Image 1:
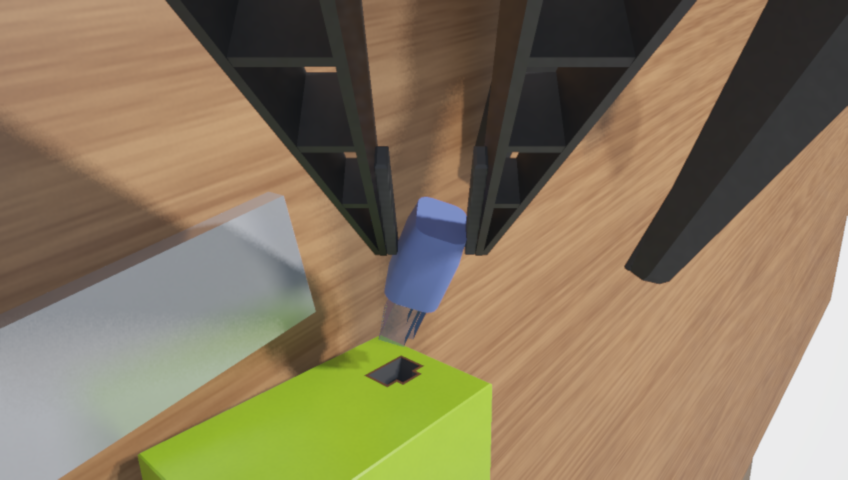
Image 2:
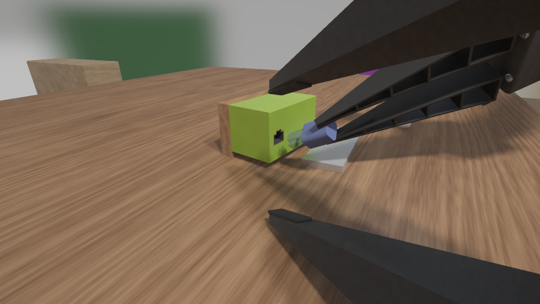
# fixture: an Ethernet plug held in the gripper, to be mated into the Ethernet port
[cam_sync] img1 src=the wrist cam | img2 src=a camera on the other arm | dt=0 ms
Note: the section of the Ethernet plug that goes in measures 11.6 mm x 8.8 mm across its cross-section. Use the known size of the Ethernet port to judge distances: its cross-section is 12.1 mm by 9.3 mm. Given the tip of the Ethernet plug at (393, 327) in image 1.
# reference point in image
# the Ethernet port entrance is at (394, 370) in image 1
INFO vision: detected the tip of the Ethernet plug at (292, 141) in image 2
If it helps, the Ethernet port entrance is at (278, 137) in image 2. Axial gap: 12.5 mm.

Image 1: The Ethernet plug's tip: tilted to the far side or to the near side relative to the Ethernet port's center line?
Far side

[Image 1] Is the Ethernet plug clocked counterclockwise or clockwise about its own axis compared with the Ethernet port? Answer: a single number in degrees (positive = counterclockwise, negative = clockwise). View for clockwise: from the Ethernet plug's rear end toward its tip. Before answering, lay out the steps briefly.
Across its tip, its midline runs from (376, 322) to (409, 332)
Matched to the Ethernet port, that would run from (382, 315) to (404, 339)
So it's rolled about 42° counterclockwise
Answer: 42

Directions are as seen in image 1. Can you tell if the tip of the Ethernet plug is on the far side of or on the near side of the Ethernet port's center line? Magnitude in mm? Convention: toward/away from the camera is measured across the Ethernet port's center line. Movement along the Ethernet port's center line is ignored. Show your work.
Image 1: tip at (393, 327), Ethernet port at (394, 370)
Image 2: tip at (292, 141), Ethernet port at (278, 137)
Let g be the gap along the axis, d the offset away from image 1's camera, and s the offset to the right in image 1
s ≈ 0.1 mm
In image 1 it looks 10.8 mm out along the axis: 0.86 g + 0.51 d = 10.8
In image 2 it looks 0.1 mm across the axis (down is positive): 0.94 d - 0.33 s = 0.1
Solving: g = 12.5 mm, d = 0.1 mm
Answer: Far side, 0.1 mm

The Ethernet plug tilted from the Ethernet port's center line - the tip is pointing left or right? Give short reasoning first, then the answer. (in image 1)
Tip at (393, 327)
30 mm back along its center line: (433, 239)
If it were straight, that would be at (389, 214)
The difference has a component of 42.0 px right
At about 4.29 px/mm, that's 42.0 / 4.29 = 9.8 mm
Its rear end leans asin(9.8 / 30) = 19° that way, so its tip points left
Answer: Left
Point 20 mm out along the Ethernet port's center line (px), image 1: (392, 300)
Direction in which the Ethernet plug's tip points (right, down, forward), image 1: [-0.34, 0.75, 0.56]
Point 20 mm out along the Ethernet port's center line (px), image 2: (300, 143)
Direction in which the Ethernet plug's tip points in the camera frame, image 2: [-0.69, 0.21, 0.69]
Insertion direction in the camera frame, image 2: [-0.80, -0.23, 0.56]
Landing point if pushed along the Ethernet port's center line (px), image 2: (278, 137)
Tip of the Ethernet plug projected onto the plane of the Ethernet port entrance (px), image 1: (394, 370)

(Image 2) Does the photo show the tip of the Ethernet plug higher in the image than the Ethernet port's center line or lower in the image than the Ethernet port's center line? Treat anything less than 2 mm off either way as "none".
none
